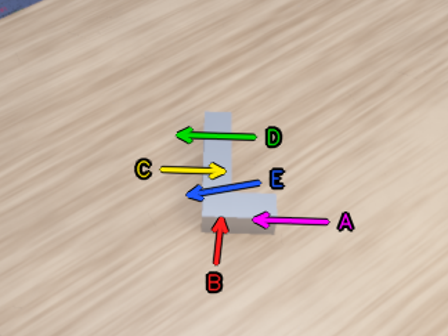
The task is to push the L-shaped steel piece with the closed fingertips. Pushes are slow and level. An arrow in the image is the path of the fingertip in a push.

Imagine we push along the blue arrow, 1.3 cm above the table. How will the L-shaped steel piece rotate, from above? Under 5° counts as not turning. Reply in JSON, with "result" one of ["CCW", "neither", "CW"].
{"result": "CW"}
